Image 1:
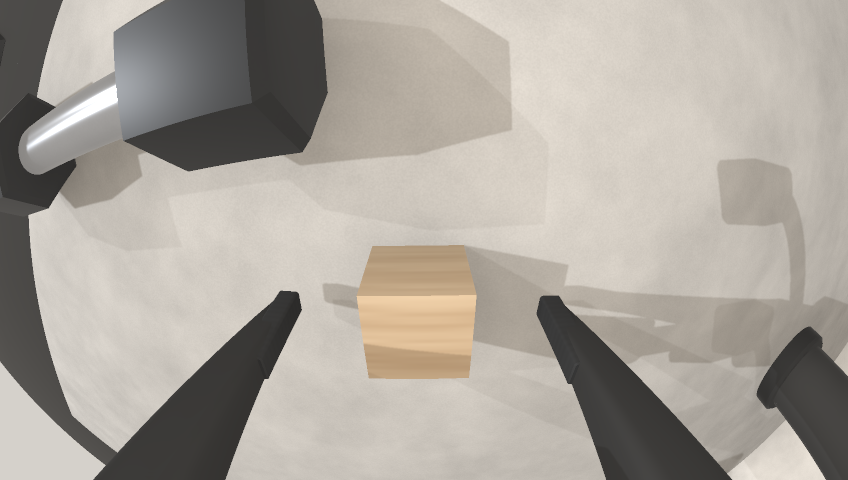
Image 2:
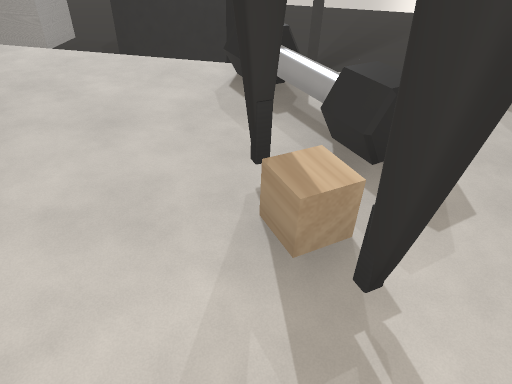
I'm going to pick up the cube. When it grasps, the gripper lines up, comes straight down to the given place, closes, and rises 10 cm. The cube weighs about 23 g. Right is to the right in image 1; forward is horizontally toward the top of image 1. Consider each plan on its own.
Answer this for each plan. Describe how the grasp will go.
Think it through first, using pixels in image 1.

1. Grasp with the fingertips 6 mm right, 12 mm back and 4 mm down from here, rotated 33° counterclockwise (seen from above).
Open fingertips: (346, 365) and (538, 271)
Their height above the table: 8 mm
Way in: clear.
The fingers overlap it by 26 mm from their tips.
They meet a corner or a slope.
That's too steep for friction to hold.
Answer: It slips out as the fingers close.

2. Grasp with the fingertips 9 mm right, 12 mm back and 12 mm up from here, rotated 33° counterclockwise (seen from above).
Open fingertips: (345, 393) and (559, 295)
Their height above the table: 24 mm
Way in: clear.
The fingers overlap it by 10 mm from their tips.
They meet a corner or a slope.
That's too steep for friction to hold.
Answer: It slips out as the fingers close.
